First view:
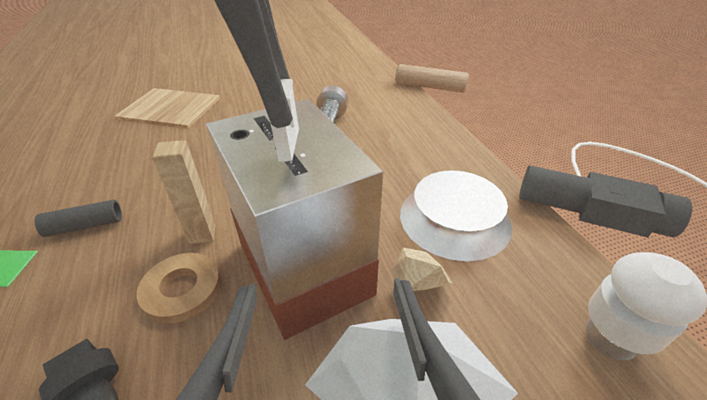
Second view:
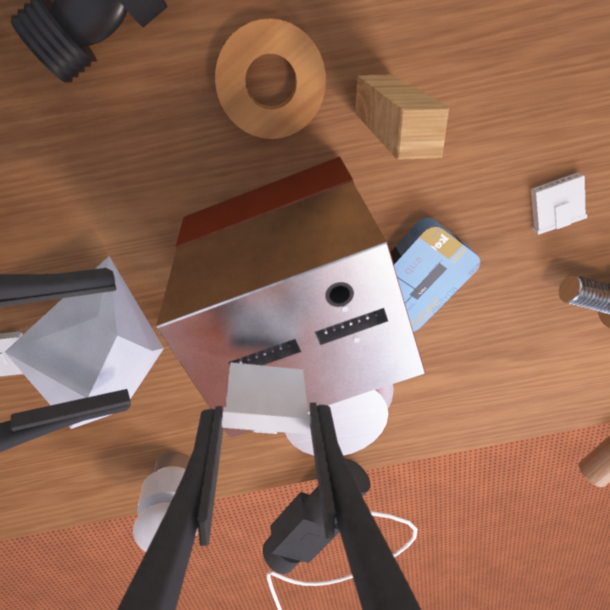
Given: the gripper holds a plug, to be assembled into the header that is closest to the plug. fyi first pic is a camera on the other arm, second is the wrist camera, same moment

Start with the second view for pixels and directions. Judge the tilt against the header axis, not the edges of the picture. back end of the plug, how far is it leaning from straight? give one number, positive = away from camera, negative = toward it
-2°

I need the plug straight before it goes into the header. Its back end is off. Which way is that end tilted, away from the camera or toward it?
Toward the camera.

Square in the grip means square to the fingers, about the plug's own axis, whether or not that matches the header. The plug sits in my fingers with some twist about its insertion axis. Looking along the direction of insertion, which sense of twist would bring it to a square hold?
Counterclockwise

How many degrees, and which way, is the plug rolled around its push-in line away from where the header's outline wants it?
30° clockwise.

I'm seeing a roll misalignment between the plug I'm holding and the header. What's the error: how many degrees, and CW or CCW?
30° CW

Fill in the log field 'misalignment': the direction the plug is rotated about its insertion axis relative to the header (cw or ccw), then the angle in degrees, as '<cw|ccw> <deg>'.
cw 30

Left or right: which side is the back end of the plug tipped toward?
Left

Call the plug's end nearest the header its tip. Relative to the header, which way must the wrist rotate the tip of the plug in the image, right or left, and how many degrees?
Left, 2 degrees

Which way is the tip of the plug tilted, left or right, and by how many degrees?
Right, 2 degrees
